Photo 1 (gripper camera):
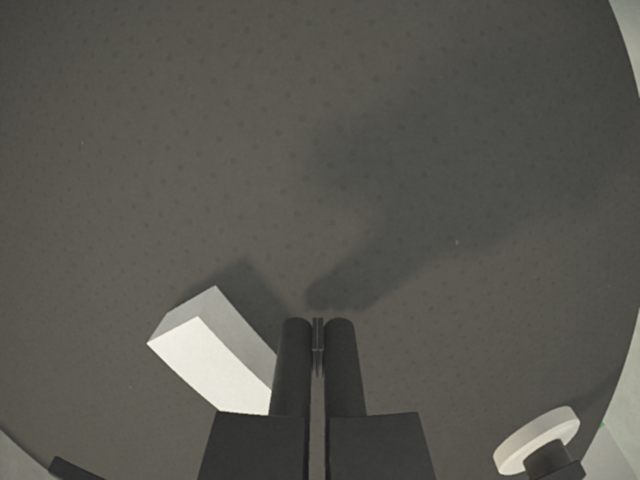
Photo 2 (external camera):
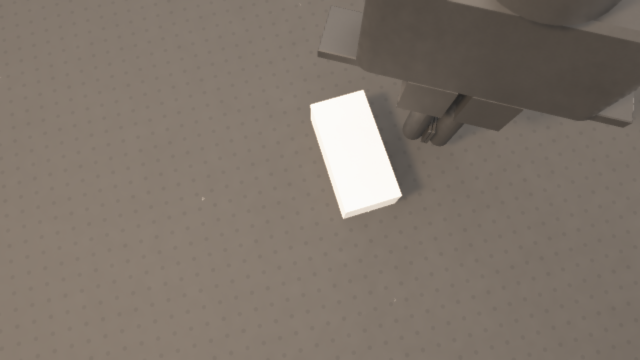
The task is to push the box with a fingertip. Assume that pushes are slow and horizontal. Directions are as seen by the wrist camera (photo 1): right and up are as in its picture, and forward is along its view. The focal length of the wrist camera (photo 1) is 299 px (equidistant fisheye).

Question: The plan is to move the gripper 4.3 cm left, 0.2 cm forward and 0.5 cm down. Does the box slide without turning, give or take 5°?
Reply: No.
